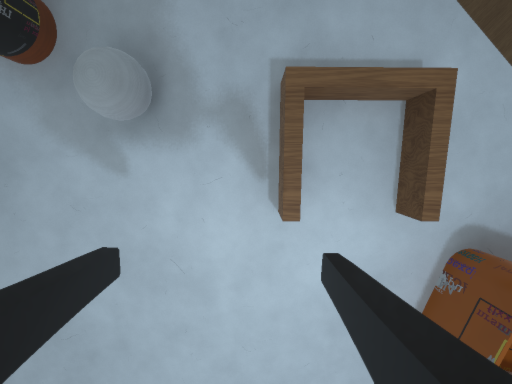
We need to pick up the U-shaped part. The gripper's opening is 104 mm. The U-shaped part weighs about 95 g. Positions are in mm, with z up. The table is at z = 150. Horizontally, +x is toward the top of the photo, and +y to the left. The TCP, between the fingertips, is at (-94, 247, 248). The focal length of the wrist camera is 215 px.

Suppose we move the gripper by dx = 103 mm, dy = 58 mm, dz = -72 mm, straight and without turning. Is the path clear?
No
